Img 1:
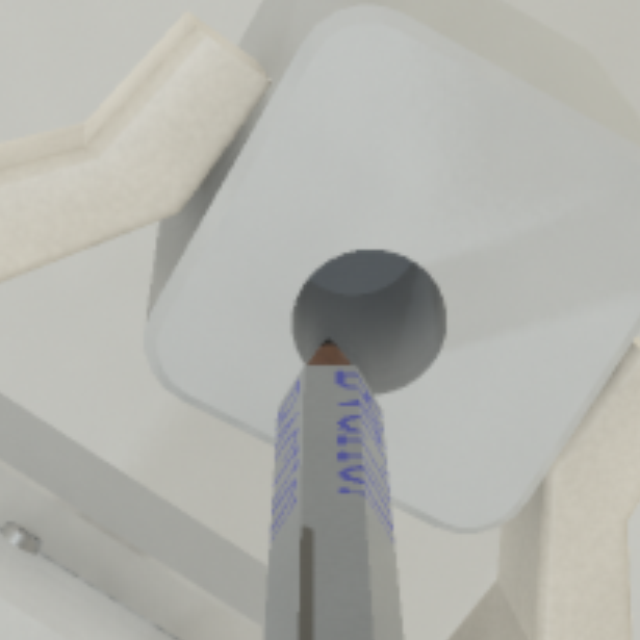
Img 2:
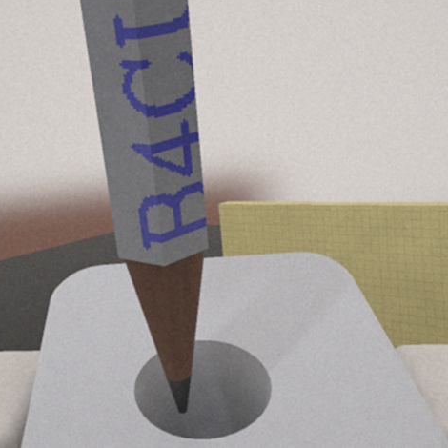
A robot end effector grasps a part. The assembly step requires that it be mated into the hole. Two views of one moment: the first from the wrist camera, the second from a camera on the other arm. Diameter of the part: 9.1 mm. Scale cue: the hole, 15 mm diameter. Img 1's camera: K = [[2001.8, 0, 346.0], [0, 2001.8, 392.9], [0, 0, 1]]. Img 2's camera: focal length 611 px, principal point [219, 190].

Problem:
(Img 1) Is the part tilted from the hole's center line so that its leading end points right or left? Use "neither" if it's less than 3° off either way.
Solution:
neither
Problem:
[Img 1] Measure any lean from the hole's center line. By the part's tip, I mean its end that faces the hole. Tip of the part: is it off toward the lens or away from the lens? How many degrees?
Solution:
Away from the lens, 4°
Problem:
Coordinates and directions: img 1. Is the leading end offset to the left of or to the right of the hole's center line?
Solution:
Left
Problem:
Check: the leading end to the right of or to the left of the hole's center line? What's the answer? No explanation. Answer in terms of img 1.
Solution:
Left
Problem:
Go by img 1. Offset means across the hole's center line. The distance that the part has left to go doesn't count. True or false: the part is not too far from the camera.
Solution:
False
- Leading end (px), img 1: [328, 343]
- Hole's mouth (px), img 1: [369, 323]
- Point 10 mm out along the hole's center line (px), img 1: [375, 360]
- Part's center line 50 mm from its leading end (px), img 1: [332, 541]
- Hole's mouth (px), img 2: [203, 384]
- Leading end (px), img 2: [182, 410]
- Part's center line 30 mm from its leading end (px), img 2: [150, 134]
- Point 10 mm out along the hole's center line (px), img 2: [202, 310]
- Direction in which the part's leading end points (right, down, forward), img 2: [0.07, 0.91, 0.40]
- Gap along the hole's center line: 0.2 mm
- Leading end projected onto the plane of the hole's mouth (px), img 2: [182, 411]
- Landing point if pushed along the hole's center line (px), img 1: [328, 342]
